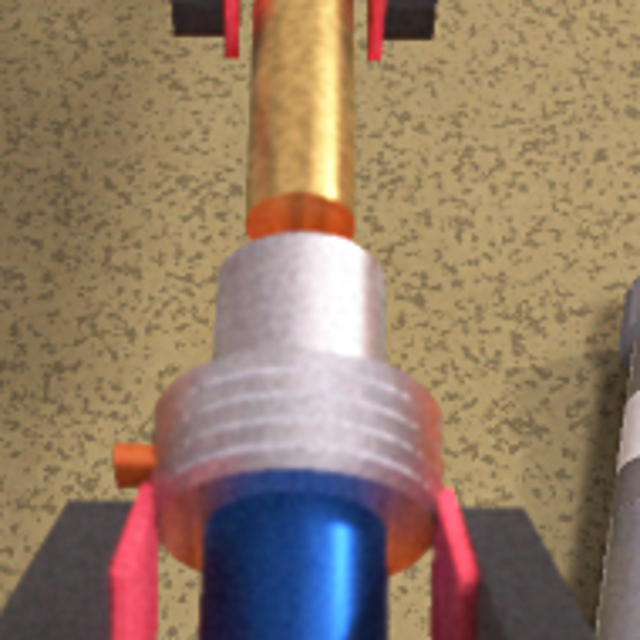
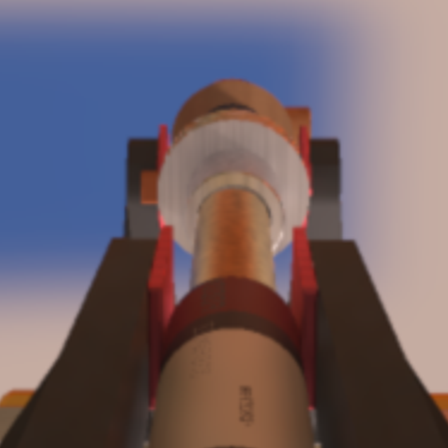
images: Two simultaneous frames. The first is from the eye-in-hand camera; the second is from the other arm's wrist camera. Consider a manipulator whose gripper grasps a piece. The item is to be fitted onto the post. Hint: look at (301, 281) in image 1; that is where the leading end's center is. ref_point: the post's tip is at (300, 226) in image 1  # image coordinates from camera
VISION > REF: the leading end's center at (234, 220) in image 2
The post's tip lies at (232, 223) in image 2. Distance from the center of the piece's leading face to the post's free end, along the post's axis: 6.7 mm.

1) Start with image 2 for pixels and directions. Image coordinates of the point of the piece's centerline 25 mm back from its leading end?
(233, 176)

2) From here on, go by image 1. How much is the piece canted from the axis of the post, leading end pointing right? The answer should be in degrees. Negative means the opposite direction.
0.4

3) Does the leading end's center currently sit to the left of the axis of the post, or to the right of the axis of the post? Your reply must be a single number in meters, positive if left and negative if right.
-0.0001

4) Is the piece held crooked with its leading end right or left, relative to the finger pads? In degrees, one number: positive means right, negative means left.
0.2

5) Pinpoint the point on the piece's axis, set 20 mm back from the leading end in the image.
(296, 498)

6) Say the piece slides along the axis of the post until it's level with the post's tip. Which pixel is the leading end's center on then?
(302, 215)

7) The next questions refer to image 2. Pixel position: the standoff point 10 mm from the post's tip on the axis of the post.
(233, 203)

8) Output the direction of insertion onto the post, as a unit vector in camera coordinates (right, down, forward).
[-0.02, 0.21, -0.98]

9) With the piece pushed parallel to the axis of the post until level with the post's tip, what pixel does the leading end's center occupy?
(234, 235)

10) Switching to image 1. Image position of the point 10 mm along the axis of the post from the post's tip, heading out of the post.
(298, 324)

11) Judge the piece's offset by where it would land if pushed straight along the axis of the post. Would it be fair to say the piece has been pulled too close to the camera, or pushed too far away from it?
pulled

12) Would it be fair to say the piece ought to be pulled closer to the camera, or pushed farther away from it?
pushed
